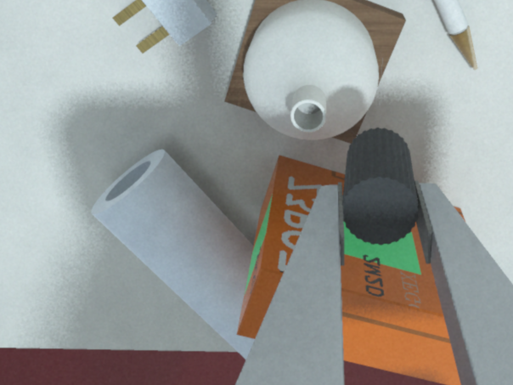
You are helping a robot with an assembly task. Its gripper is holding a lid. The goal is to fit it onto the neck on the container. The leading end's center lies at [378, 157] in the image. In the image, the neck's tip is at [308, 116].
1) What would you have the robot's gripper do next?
Swing the lid's back end 4° to the right and 4° away from the viewer, pivoting on its leading end. Move the lid 17.8 mm to the left. Then slide it straight on.
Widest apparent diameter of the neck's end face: 36 px
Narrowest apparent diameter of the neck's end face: 32 px
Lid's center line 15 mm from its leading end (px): [379, 184]
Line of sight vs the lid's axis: 23°
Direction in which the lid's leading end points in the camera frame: [0.05, -0.39, 0.92]
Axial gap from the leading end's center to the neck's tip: 27.0 mm
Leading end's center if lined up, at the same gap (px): [305, 160]
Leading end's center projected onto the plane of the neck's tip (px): [371, 113]
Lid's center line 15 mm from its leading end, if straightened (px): [384, 188]
